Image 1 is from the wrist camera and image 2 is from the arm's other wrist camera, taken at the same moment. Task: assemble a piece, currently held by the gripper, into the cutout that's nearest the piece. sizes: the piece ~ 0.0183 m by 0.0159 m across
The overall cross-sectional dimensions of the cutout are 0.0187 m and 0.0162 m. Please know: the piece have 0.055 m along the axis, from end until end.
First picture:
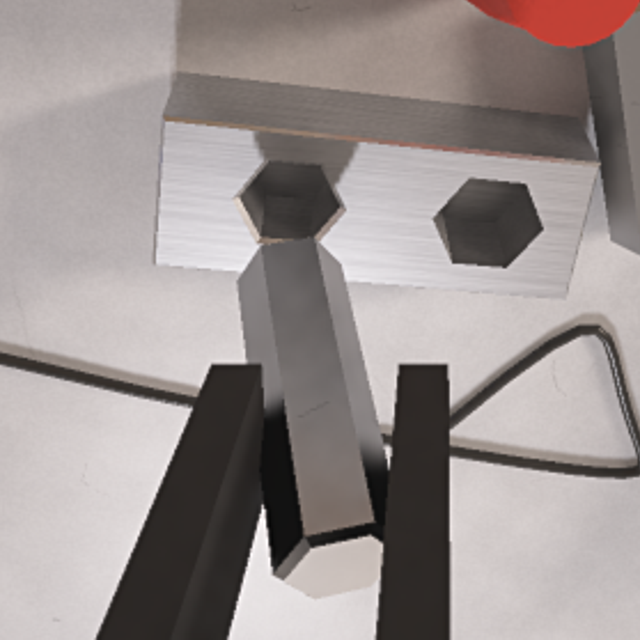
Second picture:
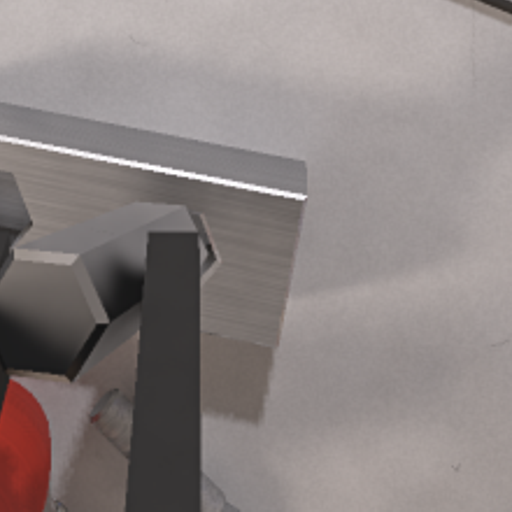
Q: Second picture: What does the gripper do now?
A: Swing the piece's rear end 13° to the right and 11° further from the camera, pivoting on its tip. Turn it 9° clockwise, as seen from its rear end. Move the piece 1.7 mm to the right and 5.6 mm further from the camera. Then guide it straight in.
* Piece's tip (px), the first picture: x=289, y=268
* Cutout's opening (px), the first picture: x=289, y=204
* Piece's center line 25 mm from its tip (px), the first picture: x=309, y=385
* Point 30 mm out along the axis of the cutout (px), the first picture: x=281, y=302
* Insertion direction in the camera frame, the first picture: [-0.10, -0.40, 0.91]
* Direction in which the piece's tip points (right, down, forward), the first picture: [-0.25, -0.60, 0.76]
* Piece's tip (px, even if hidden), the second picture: x=160, y=248
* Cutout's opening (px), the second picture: x=168, y=252
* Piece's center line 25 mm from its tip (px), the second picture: x=114, y=273
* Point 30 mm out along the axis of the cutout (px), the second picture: x=145, y=328
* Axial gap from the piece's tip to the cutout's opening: 11.9 mm
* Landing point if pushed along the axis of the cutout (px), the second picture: x=168, y=222
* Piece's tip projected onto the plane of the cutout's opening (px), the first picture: x=291, y=232
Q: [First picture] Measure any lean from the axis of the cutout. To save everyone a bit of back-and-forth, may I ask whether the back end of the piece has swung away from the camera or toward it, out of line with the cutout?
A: Away
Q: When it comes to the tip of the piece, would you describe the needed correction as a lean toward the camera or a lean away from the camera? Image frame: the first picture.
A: Away
